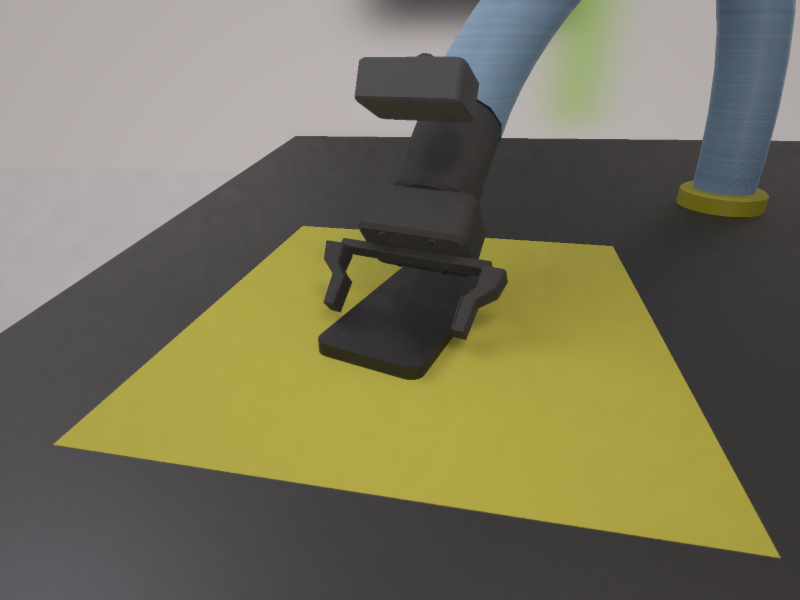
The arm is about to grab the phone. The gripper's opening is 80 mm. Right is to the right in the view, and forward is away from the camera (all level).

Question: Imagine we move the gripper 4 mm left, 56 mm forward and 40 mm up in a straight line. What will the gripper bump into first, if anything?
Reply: Nothing
